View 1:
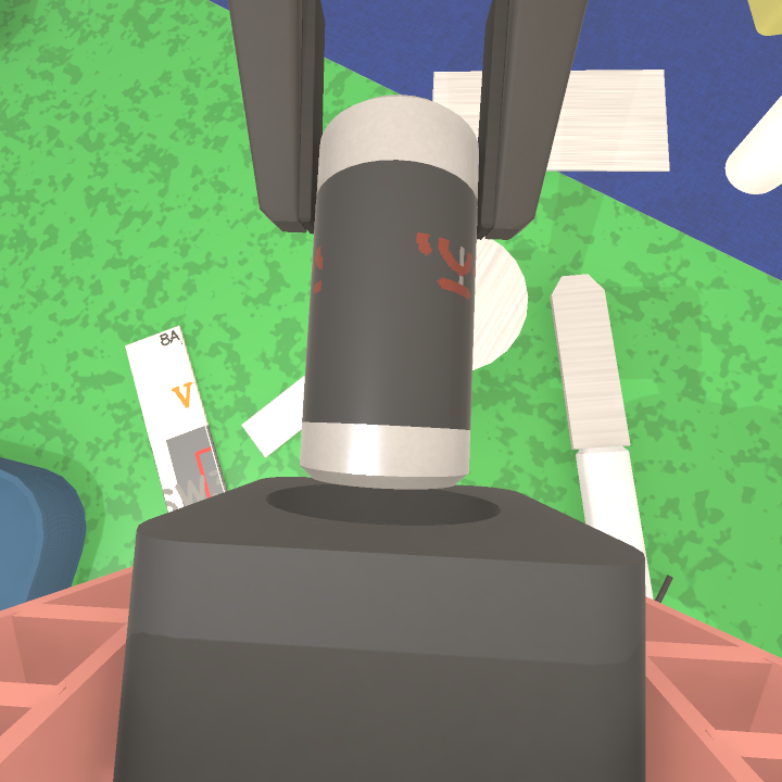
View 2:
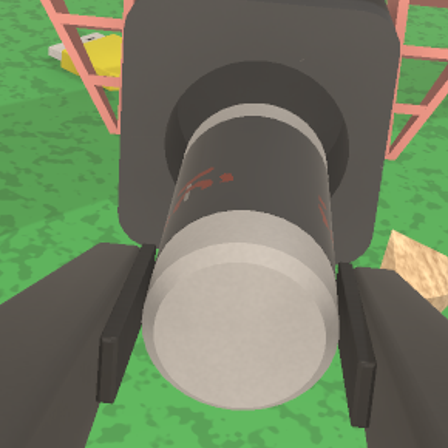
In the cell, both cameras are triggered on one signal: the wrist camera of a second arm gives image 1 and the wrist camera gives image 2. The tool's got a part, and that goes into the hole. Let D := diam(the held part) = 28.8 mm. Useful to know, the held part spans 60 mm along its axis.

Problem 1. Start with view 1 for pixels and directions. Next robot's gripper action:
It's lined up and straight, so slide it straight in.

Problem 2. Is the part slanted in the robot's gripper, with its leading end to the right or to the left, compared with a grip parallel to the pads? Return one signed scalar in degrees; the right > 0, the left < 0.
0.0
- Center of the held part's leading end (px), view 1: [383, 478]
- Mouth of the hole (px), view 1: [382, 499]
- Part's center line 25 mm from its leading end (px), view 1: [390, 336]
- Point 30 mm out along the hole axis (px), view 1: [391, 321]
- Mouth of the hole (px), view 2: [256, 148]
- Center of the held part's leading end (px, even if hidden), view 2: [255, 166]
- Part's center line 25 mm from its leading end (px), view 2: [250, 224]
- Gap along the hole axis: 3 mm
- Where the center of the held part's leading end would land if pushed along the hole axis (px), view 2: [255, 160]
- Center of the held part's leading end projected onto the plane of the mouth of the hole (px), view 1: [382, 496]
